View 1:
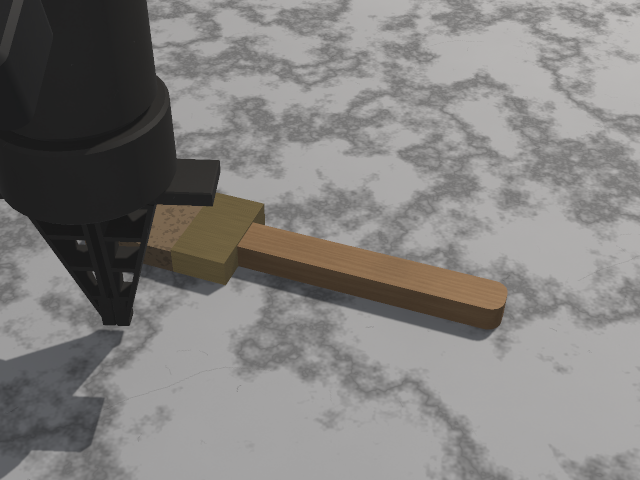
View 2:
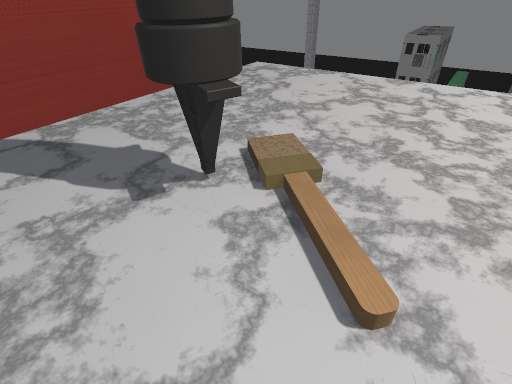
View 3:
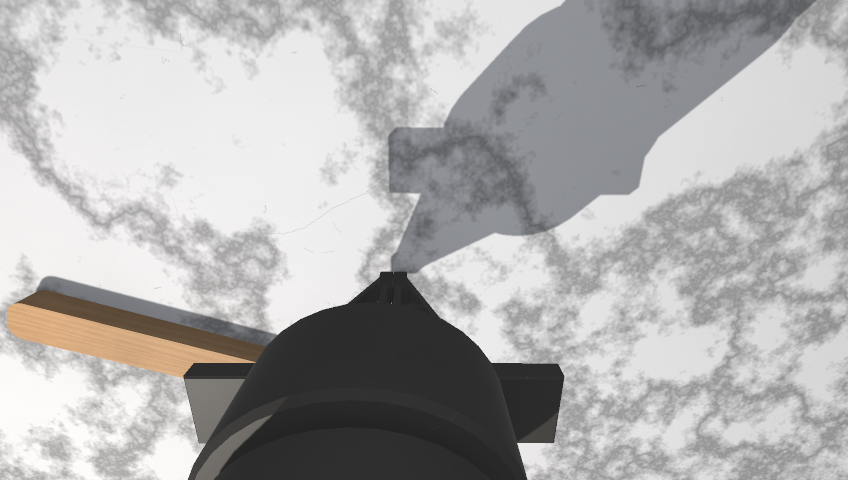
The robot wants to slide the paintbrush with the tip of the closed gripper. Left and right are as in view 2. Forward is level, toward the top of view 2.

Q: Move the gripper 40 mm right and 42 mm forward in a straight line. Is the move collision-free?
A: No.
